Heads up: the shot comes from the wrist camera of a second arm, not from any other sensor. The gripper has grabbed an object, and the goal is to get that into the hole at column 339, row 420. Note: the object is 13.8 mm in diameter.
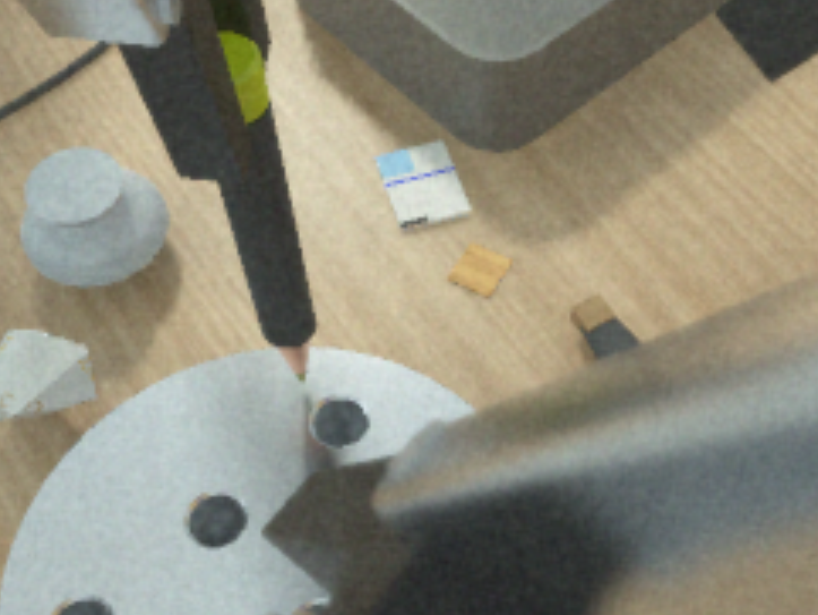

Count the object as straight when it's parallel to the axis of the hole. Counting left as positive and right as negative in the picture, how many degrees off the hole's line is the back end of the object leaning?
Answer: -1.8°

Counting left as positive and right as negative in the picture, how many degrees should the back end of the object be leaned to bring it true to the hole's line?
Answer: 1.8°

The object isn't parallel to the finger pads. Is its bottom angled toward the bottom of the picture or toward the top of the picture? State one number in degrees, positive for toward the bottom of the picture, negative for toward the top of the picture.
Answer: 7.4

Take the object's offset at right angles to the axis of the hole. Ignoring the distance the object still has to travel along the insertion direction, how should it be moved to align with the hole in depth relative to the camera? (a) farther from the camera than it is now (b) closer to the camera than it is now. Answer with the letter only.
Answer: b

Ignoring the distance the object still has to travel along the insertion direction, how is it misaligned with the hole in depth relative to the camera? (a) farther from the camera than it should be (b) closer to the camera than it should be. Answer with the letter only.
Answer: a

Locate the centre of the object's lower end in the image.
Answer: [302, 380]

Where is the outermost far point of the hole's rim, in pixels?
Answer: [332, 398]

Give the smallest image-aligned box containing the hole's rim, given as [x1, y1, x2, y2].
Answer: [312, 397, 366, 444]

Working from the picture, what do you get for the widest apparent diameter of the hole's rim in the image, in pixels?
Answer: 54 px

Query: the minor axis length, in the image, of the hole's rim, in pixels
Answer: 47 px

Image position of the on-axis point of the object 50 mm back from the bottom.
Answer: [273, 262]

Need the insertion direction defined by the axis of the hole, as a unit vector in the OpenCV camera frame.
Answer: [-0.01, 0.42, 0.91]

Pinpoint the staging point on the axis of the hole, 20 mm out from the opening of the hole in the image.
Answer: [329, 381]

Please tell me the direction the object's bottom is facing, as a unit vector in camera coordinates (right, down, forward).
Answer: [-0.03, 0.43, 0.90]

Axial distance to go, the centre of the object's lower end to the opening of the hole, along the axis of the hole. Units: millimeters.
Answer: 2.7 mm

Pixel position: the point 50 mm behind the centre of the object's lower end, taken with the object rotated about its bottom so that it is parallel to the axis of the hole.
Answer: [266, 265]

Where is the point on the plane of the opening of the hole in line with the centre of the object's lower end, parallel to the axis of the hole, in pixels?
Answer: [304, 385]
